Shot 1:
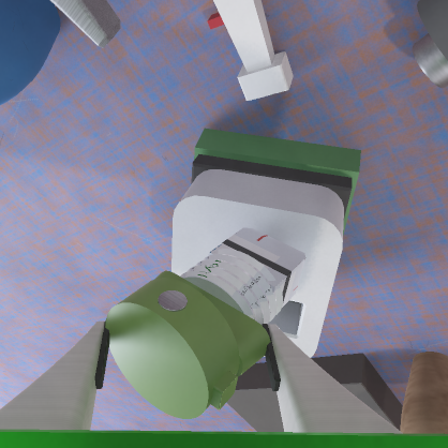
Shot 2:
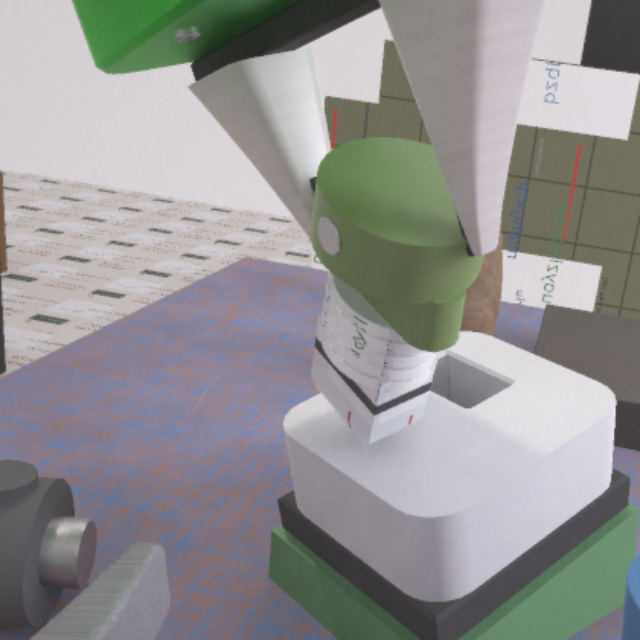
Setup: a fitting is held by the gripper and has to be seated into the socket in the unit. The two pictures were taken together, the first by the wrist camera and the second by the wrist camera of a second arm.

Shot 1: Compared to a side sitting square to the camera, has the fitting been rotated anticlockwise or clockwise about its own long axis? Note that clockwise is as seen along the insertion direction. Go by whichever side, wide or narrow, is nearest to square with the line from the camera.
anticlockwise

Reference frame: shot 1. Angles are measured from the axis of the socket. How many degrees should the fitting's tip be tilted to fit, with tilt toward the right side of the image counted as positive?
-21°

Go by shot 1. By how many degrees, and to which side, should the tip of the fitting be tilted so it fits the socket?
21° to the left

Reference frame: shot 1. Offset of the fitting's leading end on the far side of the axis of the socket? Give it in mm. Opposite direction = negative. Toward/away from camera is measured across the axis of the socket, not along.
-32.4

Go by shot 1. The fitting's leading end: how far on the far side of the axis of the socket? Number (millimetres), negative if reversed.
-32.4
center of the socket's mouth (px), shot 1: (267, 313)
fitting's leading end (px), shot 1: (274, 255)
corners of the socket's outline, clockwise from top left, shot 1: (238, 290), (303, 305), (296, 337), (234, 322)
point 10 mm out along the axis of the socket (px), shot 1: (263, 330)
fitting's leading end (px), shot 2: (363, 406)
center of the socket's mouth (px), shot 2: (456, 377)
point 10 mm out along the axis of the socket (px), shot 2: (455, 345)
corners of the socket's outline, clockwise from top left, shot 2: (402, 373), (447, 351), (512, 381), (467, 407)
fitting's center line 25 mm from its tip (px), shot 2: (378, 333)
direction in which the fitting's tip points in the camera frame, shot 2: [-0.20, 0.69, 0.70]
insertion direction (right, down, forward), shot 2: [0.05, 0.87, 0.50]
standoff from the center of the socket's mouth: 6.6 mm
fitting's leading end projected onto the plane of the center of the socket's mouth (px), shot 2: (366, 428)
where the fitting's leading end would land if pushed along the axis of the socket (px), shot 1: (276, 246)
